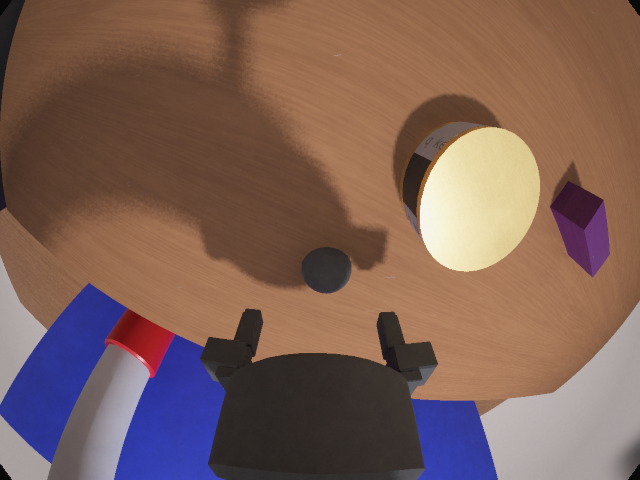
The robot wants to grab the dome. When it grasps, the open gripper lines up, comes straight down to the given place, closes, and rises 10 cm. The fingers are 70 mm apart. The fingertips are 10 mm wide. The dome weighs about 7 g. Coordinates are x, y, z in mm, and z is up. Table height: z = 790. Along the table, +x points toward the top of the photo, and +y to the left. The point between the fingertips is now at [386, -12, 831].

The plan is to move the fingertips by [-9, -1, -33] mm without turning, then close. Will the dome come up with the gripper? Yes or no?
No
